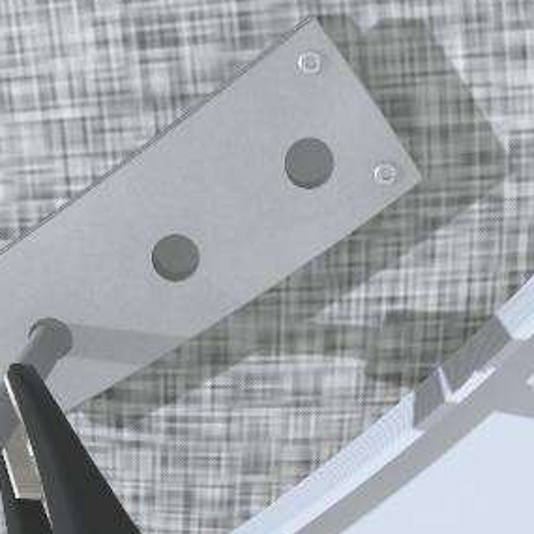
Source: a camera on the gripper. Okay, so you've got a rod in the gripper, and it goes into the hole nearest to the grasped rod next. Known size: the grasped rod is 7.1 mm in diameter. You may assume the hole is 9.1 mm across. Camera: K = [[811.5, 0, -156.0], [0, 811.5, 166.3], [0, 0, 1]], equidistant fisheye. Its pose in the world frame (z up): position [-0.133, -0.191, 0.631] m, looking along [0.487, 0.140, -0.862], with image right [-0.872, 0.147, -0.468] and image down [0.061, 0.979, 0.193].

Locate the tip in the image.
(47, 342)
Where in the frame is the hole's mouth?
(50, 339)
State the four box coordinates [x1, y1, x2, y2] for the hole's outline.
[28, 317, 72, 360]
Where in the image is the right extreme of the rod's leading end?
(65, 345)
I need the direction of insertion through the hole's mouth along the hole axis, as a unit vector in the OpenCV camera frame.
[0.47, -0.19, 0.86]
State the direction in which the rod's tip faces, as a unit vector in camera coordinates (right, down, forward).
[0.47, -0.19, 0.86]
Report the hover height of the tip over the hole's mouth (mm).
2.6 mm
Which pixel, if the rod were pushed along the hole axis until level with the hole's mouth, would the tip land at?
(51, 337)
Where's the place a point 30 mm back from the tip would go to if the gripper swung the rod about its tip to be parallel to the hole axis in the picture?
(1, 412)
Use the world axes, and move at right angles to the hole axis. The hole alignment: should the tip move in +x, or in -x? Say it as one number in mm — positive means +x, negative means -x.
0.1
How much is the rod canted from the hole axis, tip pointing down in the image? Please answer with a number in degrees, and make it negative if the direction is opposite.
0
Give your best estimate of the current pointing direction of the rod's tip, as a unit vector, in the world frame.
[0.00, 0.00, -1.00]
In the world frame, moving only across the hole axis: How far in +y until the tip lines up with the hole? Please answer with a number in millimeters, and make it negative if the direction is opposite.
0.4
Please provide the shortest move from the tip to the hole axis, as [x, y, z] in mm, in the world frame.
[0.1, 0.4, 0.0]
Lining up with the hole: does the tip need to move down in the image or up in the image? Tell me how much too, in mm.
down, 0.4 mm
